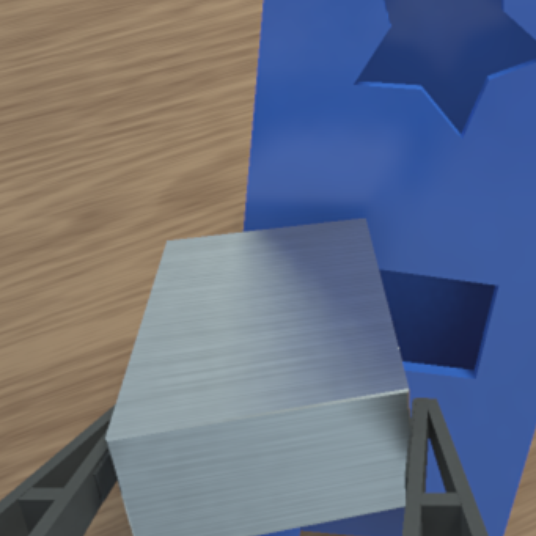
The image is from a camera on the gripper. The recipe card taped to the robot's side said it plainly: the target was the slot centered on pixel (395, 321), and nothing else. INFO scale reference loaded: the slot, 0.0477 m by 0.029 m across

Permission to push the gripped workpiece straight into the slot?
Not yet. Swing the gripped workpiece's tail end 10° to the left, pivoting on its leading end. Roll it 12° clockwise, as seen from its tail end. Move the gripped workpiece 31 mm to the right and 13 mm away from the viewer. Then slide it straight in.
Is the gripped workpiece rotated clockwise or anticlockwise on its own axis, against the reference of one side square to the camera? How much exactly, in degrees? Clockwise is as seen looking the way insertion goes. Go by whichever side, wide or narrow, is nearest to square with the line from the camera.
Anticlockwise, 7°
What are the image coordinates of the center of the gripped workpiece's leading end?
(275, 275)
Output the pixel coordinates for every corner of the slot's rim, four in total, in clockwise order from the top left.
(308, 259), (499, 285), (475, 379), (295, 357)
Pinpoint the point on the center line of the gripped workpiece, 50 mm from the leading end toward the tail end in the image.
(273, 437)
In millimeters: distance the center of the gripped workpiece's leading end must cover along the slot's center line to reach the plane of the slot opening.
7 mm
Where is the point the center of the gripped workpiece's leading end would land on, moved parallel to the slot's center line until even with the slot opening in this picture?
(280, 260)
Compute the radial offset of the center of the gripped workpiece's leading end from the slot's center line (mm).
33 mm
